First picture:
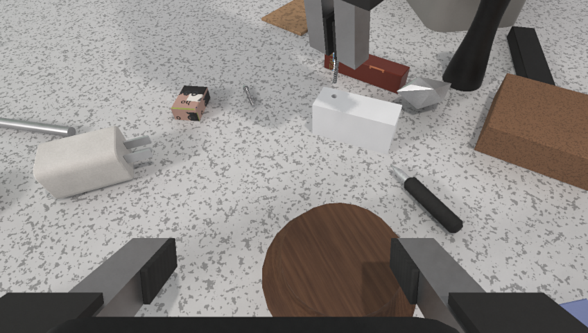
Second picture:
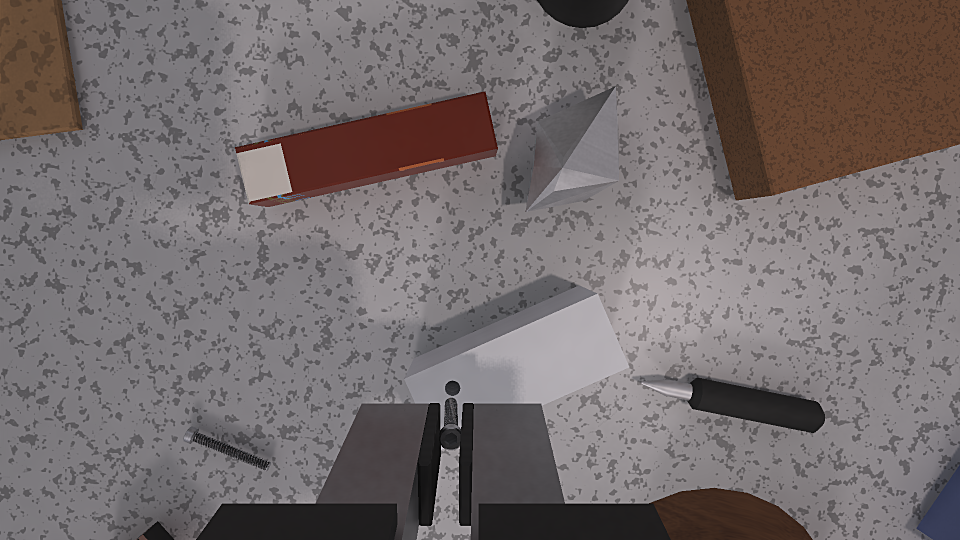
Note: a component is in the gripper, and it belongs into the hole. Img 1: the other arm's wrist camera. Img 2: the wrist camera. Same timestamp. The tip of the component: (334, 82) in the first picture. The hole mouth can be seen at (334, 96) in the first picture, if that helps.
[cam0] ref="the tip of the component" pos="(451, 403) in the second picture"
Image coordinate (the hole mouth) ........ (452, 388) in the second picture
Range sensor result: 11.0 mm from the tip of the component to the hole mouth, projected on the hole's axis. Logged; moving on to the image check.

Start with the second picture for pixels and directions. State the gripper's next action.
Move the component 0.8 mm toward the top of the picture. Then guide it straight in.
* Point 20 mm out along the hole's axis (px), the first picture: (336, 69)
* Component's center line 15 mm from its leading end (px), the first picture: (336, 62)
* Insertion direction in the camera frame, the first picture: [0.03, 0.64, 0.77]
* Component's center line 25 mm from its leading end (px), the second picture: (451, 438)
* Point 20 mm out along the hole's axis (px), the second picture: (449, 411)
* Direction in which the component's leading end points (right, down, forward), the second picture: [-0.05, -0.05, 1.00]
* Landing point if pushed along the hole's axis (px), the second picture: (452, 391)
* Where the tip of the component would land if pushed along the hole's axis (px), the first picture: (333, 96)
